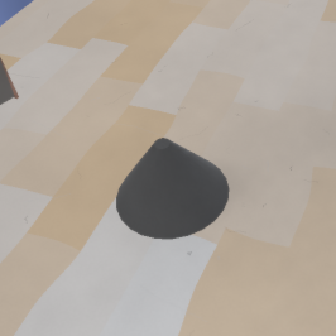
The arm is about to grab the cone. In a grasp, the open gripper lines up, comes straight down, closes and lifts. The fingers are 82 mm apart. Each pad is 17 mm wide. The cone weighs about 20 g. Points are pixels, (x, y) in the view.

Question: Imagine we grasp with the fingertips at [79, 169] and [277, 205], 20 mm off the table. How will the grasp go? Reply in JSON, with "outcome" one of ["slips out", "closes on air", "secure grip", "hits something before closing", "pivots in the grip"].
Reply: {"outcome": "slips out"}
